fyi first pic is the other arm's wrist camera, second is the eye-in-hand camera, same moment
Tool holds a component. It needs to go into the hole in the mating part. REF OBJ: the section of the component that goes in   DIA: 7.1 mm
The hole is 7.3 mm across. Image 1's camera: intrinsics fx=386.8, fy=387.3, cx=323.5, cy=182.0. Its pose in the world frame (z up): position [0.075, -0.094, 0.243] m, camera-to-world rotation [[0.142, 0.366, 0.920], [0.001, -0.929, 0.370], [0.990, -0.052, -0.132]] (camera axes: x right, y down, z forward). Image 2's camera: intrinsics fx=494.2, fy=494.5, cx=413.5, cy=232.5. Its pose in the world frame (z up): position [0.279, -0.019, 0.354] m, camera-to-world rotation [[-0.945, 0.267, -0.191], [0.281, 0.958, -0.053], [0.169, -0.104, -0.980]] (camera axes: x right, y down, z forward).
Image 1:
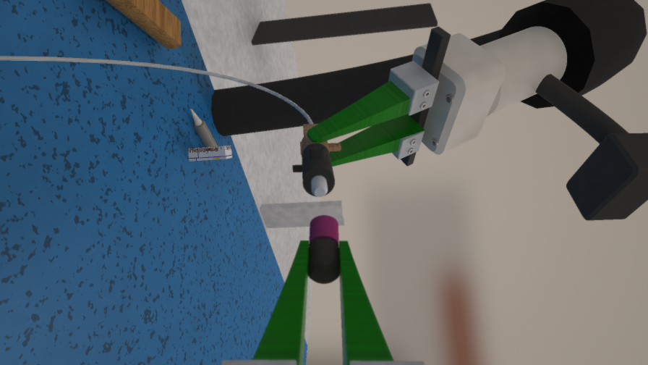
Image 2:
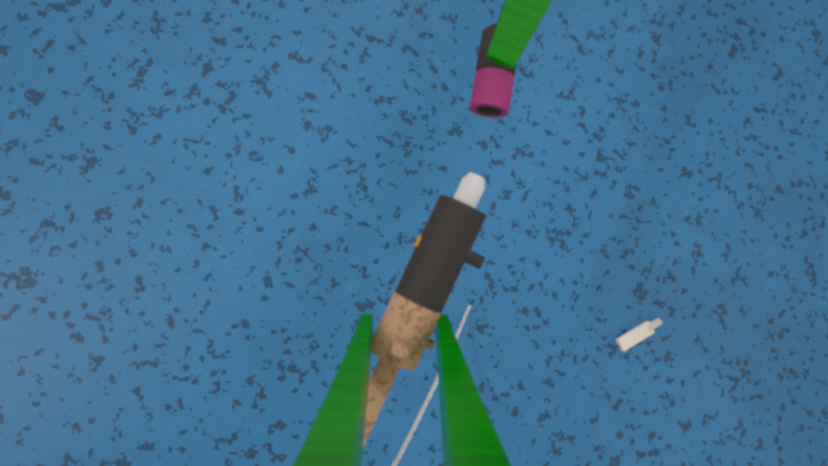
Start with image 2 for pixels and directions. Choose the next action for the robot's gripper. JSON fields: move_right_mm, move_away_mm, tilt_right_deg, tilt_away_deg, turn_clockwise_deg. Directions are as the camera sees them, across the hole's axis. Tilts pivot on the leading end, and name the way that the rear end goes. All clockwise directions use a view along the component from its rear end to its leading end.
{"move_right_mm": 0.2, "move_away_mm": -1.9, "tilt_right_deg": 16, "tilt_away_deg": -2, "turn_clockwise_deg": 0}
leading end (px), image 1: [319, 192]
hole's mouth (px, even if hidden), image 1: [324, 224]
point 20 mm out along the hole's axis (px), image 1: [324, 190]
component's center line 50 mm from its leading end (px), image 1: [315, 148]
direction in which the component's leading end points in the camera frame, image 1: [0.06, 0.45, -0.89]
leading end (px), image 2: [477, 176]
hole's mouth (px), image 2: [488, 111]
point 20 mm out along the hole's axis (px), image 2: [477, 179]
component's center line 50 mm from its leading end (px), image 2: [402, 334]
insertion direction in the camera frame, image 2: [0.17, -0.98, 0.07]
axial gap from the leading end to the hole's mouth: 18.7 mm
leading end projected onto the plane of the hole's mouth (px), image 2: [487, 113]
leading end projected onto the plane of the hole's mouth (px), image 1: [319, 224]

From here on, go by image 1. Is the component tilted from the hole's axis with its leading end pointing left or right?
right

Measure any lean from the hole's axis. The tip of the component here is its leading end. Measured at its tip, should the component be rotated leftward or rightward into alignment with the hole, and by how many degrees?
Leftward, 4°
